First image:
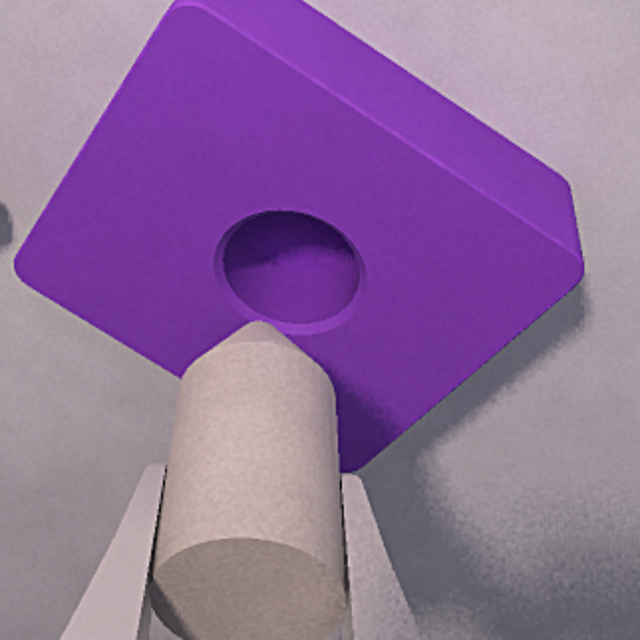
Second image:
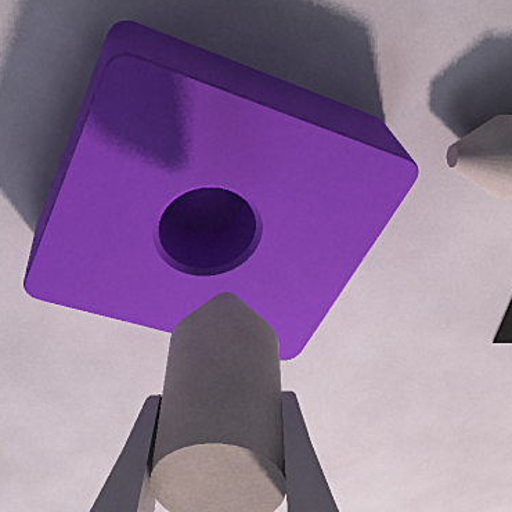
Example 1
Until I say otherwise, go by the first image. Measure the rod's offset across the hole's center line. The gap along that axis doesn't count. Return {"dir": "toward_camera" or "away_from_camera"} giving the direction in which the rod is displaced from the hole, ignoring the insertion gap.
{"dir": "toward_camera"}
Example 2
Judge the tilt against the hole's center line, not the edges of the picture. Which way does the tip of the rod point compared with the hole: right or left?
Left
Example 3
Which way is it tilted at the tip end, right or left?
left
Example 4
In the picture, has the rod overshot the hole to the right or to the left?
It has overshot to the left.
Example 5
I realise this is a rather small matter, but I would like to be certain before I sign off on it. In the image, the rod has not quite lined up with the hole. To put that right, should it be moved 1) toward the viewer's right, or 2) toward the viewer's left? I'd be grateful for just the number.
1
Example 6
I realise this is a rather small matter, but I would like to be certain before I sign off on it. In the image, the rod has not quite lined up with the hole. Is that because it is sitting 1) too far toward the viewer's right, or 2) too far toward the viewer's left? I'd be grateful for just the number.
2
